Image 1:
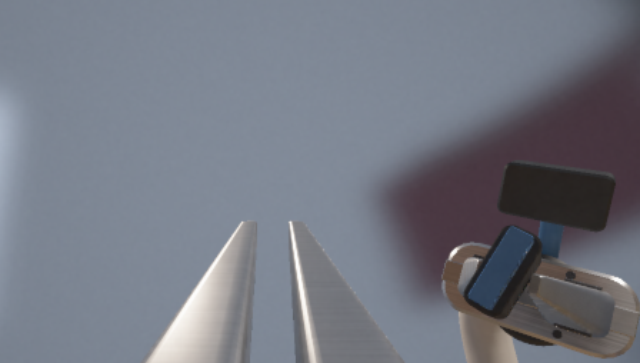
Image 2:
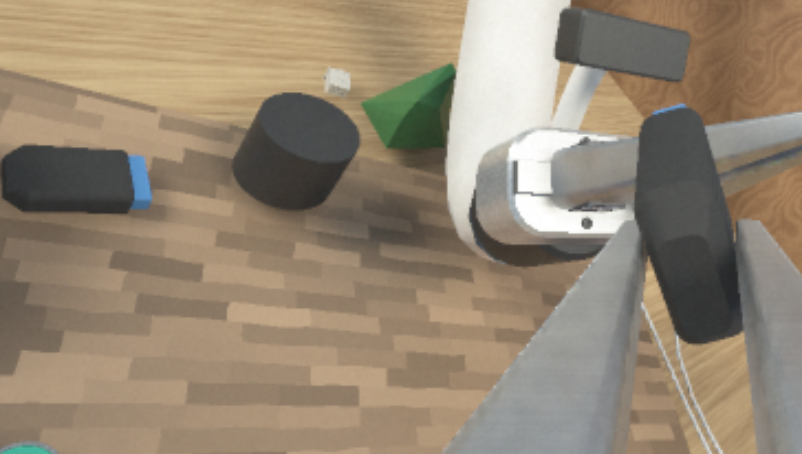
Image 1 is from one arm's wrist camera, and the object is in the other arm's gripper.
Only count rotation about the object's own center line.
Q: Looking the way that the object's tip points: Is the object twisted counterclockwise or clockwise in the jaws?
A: counterclockwise
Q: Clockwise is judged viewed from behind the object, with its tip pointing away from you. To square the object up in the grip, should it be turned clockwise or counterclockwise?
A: clockwise
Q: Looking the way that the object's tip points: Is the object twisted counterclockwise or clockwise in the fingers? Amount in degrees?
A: 15.6° counterclockwise
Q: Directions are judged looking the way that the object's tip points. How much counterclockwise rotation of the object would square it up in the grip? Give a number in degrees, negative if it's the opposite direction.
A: -15.6
